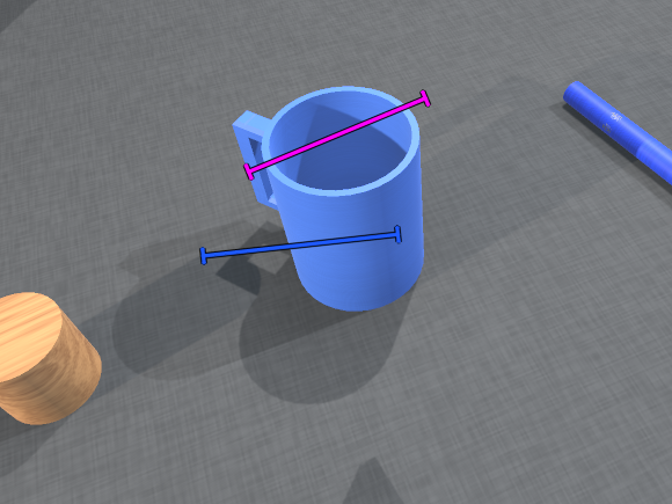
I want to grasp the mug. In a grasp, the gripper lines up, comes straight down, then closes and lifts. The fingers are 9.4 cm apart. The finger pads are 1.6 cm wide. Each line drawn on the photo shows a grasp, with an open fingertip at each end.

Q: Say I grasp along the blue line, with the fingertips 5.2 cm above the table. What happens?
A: A finger hits the mug on the way in.
